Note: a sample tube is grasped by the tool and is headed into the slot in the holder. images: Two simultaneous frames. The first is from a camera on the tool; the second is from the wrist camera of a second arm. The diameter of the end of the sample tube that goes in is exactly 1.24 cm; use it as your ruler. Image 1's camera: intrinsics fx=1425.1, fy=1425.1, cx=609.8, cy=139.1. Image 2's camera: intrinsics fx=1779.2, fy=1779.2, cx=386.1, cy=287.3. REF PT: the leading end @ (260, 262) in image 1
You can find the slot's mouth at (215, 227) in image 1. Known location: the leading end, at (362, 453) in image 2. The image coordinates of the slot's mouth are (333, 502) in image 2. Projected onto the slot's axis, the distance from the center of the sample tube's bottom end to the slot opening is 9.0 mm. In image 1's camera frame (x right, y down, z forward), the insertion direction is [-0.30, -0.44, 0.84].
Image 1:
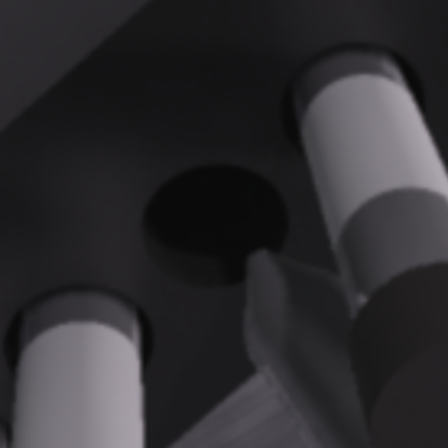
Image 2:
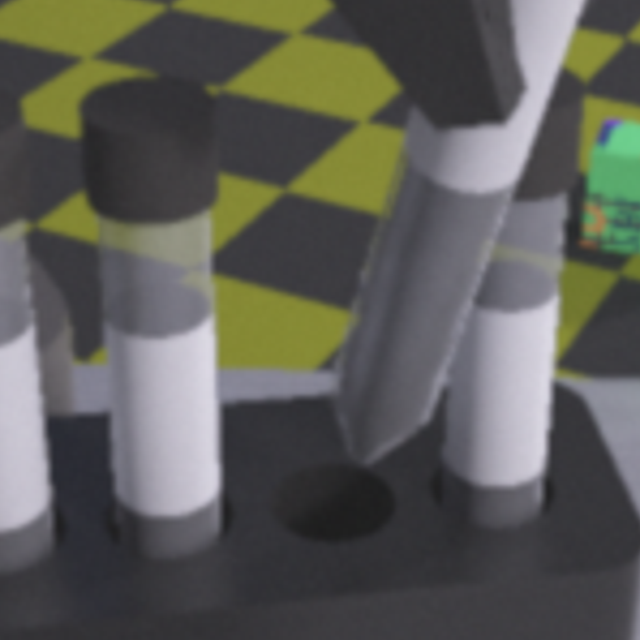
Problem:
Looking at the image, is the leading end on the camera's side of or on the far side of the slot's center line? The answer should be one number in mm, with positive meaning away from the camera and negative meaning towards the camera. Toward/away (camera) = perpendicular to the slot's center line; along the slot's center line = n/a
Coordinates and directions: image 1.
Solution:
0.1
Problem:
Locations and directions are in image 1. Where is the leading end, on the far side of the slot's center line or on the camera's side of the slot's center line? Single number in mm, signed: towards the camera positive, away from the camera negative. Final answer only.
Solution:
-0.1
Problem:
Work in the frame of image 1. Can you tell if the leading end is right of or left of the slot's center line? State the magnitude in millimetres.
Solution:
right, 4.0 mm
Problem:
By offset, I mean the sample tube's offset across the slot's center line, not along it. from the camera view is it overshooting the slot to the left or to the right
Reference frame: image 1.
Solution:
to the right
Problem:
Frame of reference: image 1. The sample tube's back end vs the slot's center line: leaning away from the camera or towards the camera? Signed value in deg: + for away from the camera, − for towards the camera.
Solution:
8
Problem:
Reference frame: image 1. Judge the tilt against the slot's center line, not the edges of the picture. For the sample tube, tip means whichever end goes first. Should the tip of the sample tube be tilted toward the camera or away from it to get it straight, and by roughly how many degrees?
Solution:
Away from the camera, 8°
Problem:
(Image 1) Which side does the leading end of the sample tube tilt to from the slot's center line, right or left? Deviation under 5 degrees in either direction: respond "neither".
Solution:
left
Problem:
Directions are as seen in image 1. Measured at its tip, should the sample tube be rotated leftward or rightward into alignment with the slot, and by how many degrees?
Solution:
Rightward, 16°
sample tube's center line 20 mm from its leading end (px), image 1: (341, 375)
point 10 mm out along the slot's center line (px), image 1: (222, 273)
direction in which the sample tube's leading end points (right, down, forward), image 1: [-0.56, -0.49, 0.67]
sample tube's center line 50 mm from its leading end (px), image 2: (462, 152)
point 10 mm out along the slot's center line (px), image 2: (333, 437)
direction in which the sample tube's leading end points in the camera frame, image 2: [-0.22, 0.69, 0.70]
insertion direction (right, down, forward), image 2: [-0.02, 0.86, 0.52]
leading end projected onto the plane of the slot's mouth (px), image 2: (361, 511)
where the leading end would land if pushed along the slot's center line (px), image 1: (252, 221)
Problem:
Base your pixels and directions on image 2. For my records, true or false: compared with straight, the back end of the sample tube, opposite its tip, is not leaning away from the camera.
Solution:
True
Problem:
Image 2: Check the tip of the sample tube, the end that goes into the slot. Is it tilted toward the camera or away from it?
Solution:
Away from it
